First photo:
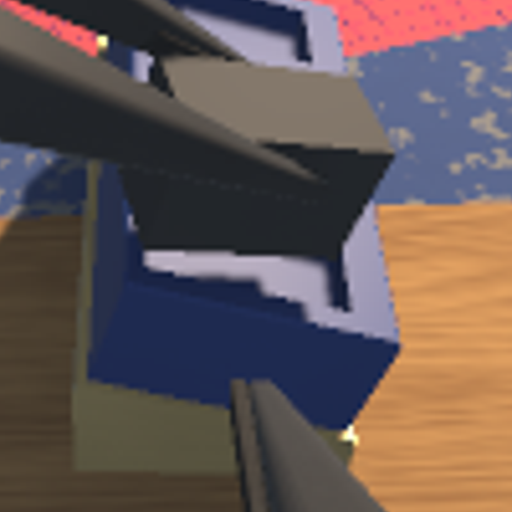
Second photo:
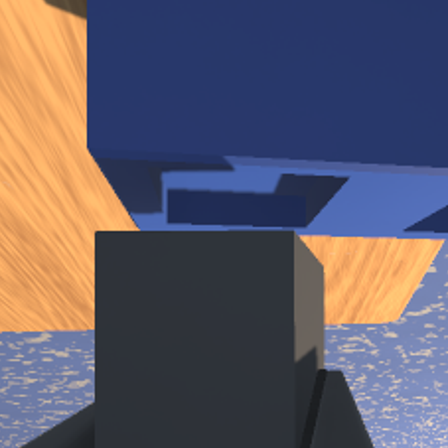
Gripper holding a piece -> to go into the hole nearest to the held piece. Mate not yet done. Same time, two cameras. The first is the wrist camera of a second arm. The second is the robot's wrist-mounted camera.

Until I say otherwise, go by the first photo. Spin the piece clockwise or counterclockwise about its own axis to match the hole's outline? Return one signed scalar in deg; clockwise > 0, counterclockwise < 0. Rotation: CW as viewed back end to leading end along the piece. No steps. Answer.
+14
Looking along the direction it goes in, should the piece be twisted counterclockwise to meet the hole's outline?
No.
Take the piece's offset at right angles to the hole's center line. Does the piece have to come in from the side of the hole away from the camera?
No
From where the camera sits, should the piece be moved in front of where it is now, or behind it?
behind
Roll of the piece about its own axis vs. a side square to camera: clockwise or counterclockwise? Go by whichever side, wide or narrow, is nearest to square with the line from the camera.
Counterclockwise
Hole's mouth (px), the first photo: (247, 246)
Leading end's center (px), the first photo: (226, 213)
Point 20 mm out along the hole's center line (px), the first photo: (275, 188)
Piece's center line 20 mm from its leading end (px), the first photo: (254, 152)
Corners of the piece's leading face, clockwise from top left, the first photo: (116, 167), (300, 181), (336, 260), (142, 250)
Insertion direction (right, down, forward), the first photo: [-0.29, 0.68, 0.68]
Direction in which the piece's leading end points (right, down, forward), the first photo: [-0.29, 0.68, 0.68]
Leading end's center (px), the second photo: (232, 252)
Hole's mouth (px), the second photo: (243, 204)
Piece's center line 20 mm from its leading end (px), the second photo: (232, 362)
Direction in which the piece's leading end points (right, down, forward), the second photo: [-0.01, -1.00, 0.02]
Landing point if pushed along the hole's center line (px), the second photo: (232, 193)
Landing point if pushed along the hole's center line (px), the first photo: (212, 244)
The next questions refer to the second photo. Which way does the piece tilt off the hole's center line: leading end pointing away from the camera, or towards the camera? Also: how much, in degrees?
0°
